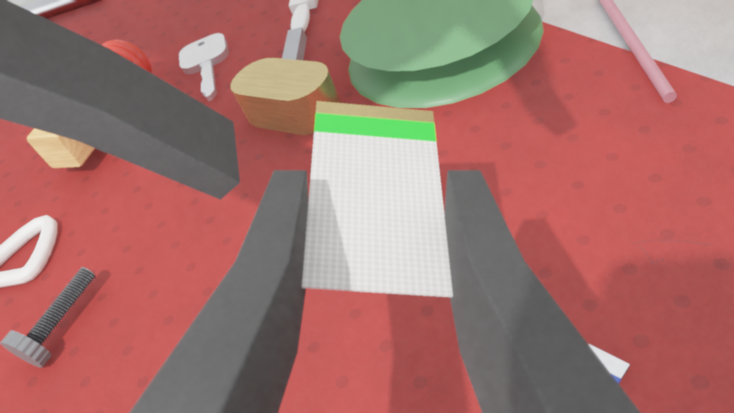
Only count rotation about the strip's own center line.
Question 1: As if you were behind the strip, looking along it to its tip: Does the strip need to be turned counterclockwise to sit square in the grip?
Yes
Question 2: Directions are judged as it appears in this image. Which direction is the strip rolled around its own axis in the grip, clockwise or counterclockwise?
Clockwise
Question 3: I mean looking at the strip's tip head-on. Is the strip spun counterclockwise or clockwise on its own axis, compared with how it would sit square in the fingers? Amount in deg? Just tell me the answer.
7° counterclockwise
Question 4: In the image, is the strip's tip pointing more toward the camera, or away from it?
Away
